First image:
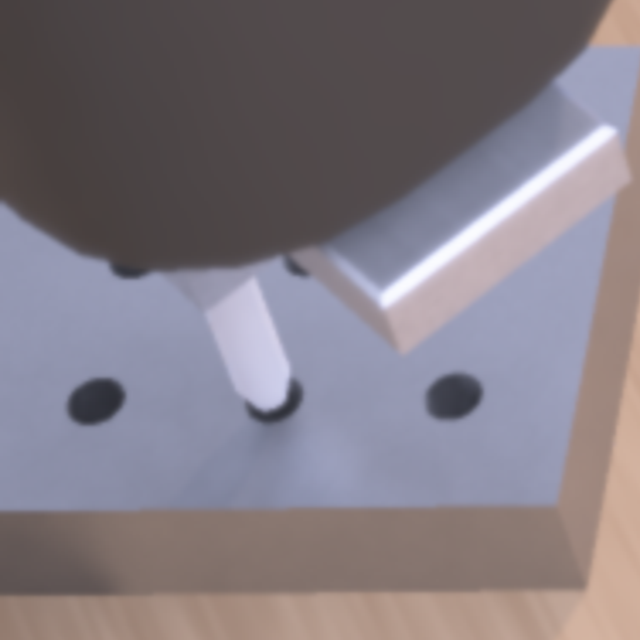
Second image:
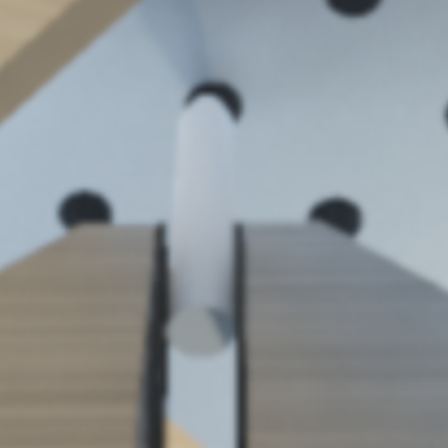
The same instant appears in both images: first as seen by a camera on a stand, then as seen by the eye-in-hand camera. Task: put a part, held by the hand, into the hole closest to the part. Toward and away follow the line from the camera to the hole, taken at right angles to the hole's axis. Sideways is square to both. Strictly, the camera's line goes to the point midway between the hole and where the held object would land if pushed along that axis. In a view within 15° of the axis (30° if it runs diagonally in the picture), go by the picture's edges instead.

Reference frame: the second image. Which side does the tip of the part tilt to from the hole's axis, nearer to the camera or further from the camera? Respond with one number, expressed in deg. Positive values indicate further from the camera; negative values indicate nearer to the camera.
-1
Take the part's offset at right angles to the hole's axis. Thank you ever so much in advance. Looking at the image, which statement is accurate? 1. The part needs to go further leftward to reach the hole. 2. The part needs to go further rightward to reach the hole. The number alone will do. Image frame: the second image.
2
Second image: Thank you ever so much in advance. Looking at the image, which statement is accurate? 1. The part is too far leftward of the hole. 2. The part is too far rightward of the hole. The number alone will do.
1
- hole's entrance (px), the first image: (274, 399)
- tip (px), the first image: (269, 396)
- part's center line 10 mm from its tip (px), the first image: (240, 321)
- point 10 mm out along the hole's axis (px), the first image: (242, 326)
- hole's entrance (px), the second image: (214, 107)
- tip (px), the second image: (206, 110)
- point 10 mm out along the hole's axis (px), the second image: (213, 173)
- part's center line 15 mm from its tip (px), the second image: (203, 218)
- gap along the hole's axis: 1.4 mm
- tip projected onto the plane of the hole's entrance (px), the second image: (206, 101)
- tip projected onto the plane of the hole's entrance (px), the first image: (273, 406)
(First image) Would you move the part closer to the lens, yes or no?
No
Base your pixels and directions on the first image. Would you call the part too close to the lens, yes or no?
Yes
